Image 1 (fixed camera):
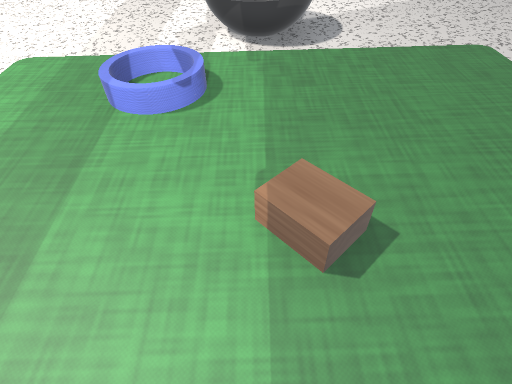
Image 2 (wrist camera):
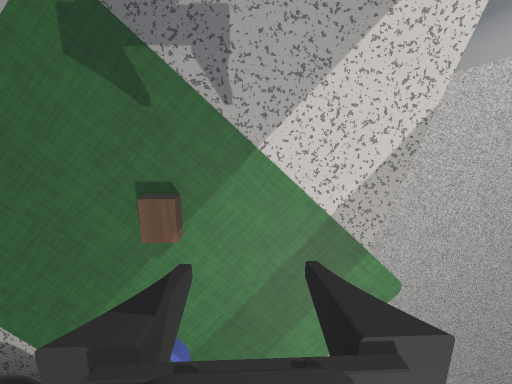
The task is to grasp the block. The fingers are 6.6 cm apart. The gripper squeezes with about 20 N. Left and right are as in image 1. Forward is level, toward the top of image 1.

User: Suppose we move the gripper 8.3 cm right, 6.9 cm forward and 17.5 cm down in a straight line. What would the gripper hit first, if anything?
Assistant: The block
